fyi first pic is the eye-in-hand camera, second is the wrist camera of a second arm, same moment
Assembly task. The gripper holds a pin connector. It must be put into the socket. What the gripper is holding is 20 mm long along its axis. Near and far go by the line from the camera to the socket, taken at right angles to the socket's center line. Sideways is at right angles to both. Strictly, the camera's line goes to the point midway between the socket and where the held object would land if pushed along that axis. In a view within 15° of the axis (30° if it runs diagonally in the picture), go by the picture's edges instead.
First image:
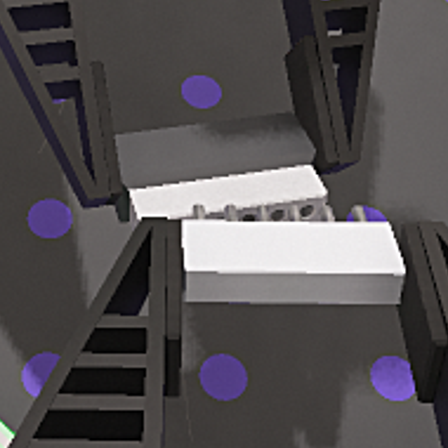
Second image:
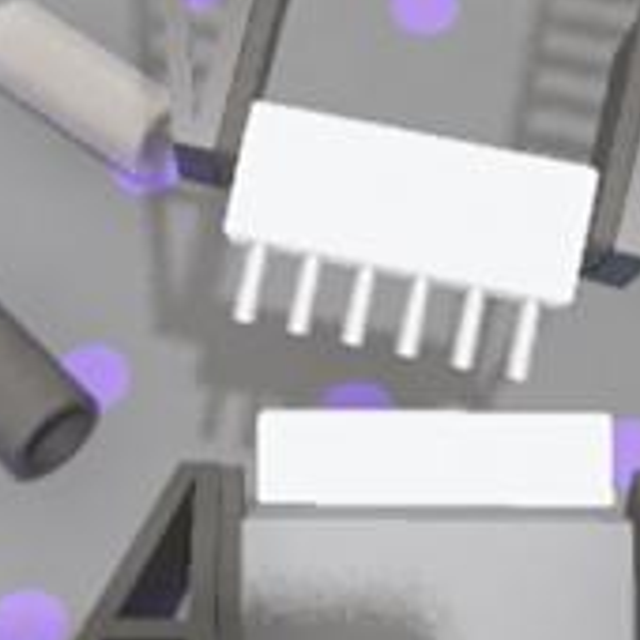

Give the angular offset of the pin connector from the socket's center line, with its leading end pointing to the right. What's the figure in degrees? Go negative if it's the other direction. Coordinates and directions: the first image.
9
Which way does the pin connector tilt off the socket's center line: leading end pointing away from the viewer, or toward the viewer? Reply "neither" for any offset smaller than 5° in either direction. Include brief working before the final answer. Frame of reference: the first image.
If it were straight, the pin connector would be seen about 43° from end-on
It's seen about 35° from end-on
Its tail end leans 43 - 35 = 8° toward the viewer, so its leading end points away from the viewer
Answer: away
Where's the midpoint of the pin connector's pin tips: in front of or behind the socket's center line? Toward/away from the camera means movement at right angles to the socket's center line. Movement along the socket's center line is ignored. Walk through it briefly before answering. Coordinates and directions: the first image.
The first image: leading end at x=277, y=209, socket at x=234, y=223
The second image: leading end at x=378, y=349, socket at x=430, y=416
Let g be the gap along the axis, d the offset away from the first image's camera, and s the offset to the right in the first image
s ≈ 7.3 mm
In the first image it looks 0.8 mm out along the axis: 0.68 g + 0.73 d - 0.02 s = 0.8
In the second image it looks 6.1 mm out along the axis: 0.99 g - 0.09 d + 0.05 s = 6.1
Solving: g = 5.4 mm, d = -3.8 mm
Answer: in front
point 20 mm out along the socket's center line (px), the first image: x=271, y=306
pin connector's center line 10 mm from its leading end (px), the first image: x=285, y=247
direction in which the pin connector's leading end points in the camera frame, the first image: [0.00, -0.51, 0.86]
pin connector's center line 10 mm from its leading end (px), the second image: x=400, y=243
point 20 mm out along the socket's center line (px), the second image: x=428, y=210
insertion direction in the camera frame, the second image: [-0.01, 0.99, -0.15]
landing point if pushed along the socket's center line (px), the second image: x=378, y=408
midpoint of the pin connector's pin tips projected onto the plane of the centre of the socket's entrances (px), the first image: x=267, y=189
